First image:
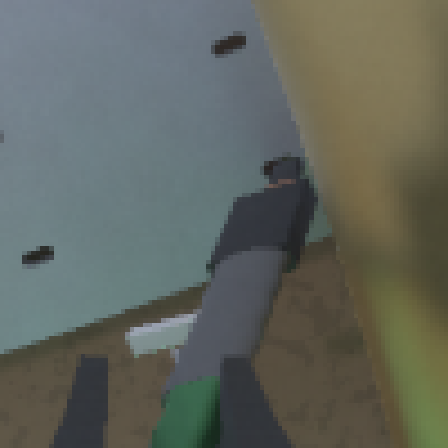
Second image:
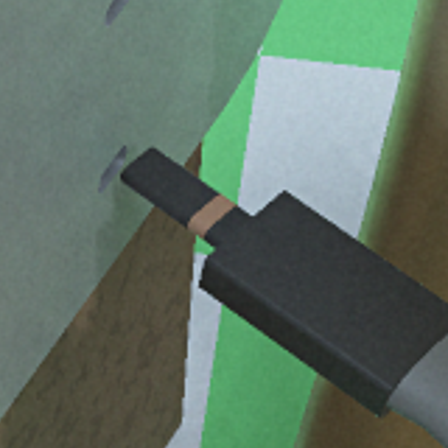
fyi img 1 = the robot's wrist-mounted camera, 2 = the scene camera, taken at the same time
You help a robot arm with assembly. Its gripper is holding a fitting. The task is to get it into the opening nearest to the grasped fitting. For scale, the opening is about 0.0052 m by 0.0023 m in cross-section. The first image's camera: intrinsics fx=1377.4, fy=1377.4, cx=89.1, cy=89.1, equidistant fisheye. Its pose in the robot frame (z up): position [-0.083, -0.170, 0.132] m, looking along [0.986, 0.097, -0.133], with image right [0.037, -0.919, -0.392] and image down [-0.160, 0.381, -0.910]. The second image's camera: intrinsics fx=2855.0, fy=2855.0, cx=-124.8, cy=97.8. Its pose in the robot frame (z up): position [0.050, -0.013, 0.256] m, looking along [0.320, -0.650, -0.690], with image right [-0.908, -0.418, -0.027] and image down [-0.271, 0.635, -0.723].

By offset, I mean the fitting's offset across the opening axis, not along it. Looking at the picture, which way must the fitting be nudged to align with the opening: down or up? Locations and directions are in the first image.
Down

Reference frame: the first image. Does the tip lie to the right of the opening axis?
Yes

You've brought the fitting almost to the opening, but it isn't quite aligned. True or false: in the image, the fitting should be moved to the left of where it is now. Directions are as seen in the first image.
True

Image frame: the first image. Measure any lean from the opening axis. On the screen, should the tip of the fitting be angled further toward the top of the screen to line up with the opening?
No

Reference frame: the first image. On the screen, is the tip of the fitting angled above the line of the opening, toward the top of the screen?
Yes

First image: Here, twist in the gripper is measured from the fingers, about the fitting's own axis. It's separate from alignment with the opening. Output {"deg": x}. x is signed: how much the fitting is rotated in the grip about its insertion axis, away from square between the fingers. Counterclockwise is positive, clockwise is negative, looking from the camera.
{"deg": 26.1}

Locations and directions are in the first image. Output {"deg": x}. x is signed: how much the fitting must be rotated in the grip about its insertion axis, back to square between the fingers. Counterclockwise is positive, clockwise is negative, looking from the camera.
{"deg": -26.1}
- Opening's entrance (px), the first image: (278, 166)
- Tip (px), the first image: (289, 165)
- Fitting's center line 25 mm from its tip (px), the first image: (258, 249)
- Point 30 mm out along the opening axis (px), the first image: (278, 229)
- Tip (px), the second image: (136, 163)
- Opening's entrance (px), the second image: (112, 169)
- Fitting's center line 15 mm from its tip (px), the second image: (277, 263)
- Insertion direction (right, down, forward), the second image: [-0.86, -0.34, 0.39]
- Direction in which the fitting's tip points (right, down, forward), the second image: [-0.73, -0.53, 0.43]
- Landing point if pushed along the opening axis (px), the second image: (121, 157)
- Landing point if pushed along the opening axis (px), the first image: (289, 162)
